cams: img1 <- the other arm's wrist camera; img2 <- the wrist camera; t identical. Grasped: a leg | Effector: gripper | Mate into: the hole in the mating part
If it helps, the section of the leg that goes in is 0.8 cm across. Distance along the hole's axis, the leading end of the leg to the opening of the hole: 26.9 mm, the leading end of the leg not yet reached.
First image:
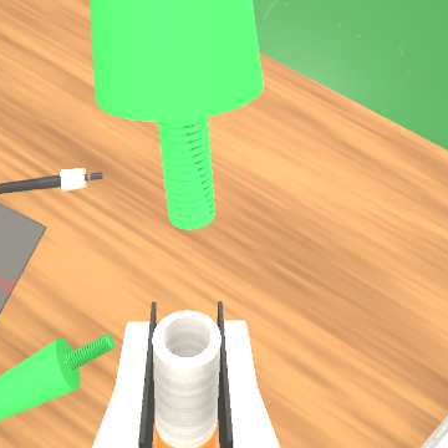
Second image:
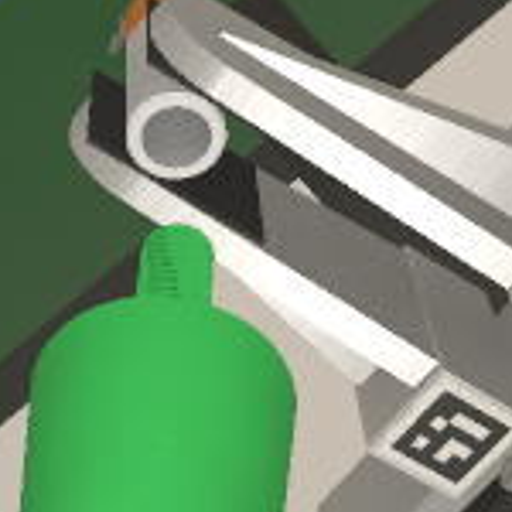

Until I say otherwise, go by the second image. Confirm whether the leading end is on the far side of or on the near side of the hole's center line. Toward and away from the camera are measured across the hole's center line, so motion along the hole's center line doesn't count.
Near side
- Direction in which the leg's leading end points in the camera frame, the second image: [0.05, -0.44, 0.89]
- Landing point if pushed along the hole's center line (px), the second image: [170, 128]
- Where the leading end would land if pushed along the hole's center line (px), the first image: [190, 330]
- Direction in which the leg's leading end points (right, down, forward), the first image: [0.07, 0.92, 0.38]
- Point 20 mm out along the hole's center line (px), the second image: [182, 226]
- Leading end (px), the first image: [192, 216]
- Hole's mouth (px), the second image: [176, 137]
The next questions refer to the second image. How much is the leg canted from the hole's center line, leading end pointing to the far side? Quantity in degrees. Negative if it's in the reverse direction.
-2
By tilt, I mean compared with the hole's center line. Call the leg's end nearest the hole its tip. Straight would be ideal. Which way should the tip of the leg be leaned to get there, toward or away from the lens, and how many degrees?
Away from the lens, 2°
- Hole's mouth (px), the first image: [186, 336]
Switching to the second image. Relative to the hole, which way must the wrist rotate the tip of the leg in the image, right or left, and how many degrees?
Left, 6 degrees
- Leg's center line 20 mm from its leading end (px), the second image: [165, 379]
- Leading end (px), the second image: [178, 251]
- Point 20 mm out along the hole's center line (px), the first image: [187, 254]
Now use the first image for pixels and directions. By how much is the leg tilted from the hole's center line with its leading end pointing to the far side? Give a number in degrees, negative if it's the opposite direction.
-3
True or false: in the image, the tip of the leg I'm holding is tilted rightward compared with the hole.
True
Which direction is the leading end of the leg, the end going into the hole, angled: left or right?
right
